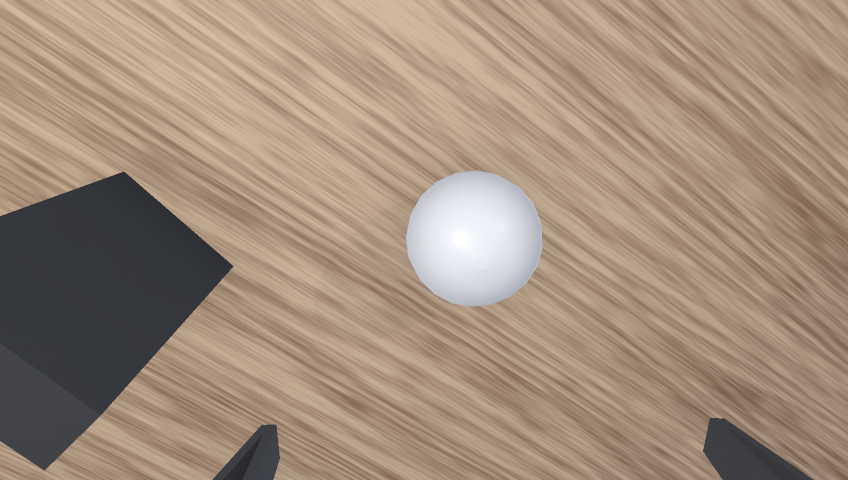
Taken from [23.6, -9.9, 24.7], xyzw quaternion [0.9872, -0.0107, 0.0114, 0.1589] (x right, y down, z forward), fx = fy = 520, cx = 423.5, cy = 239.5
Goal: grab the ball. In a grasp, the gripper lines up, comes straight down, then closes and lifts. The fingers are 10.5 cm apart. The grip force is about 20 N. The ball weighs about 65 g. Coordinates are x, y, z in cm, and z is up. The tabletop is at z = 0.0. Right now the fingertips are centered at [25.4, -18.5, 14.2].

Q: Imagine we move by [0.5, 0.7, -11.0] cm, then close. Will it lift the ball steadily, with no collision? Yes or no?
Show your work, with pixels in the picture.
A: Open fingertips: [349, 256] and [586, 255]
Their height above the table: 3.2 cm
Way in: clear.
The fingers overlap it by 2.7 cm from their tips.
Width at the pads: 5.8 cm
Once gripped, the pads press on it about 15° from head-on.
Weight: about 65 g
Center of mass: [473, 238], 0.7 cm horizontally from the middle of where it's gripped
The pads can hold that.
Answer: Yes

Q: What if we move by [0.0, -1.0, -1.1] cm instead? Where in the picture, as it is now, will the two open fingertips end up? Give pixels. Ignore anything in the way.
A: [292, 444] and [678, 438]

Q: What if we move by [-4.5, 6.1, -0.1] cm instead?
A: [28, 197] and [537, 195]

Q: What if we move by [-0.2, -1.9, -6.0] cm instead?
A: [319, 370] and [605, 367]

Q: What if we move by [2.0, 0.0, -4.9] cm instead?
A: [375, 339] and [688, 336]

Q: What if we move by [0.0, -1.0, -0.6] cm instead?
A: [287, 458] and [688, 452]

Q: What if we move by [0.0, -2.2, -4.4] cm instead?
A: [316, 405] and [626, 400]
